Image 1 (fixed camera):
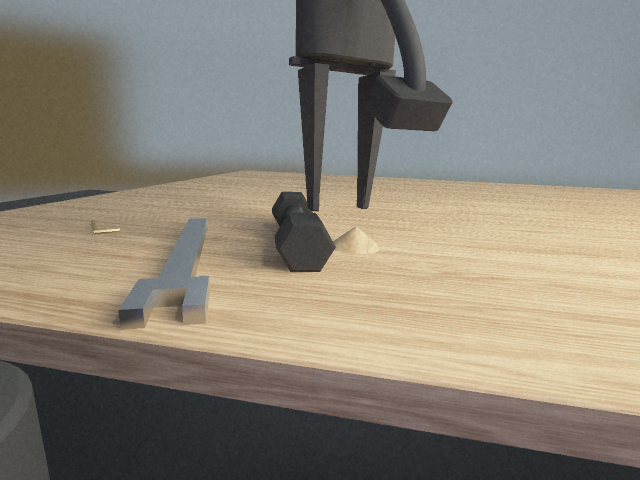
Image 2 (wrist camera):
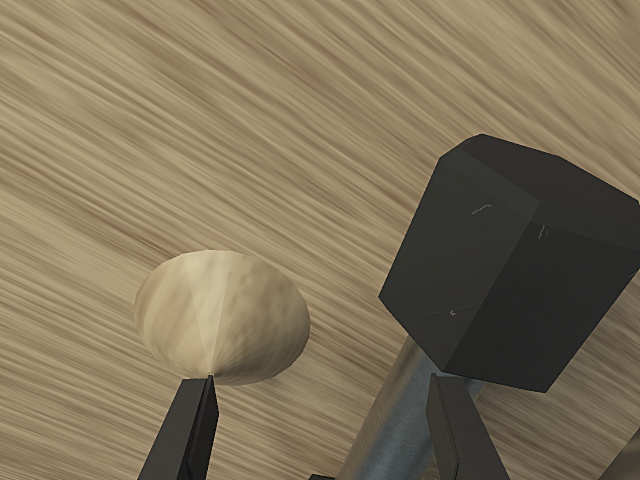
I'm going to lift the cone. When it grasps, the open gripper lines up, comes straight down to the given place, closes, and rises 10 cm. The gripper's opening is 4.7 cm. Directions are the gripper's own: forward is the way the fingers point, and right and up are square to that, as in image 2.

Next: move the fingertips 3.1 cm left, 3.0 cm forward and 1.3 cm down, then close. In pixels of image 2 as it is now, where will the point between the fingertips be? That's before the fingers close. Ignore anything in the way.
[213, 344]

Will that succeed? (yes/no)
no
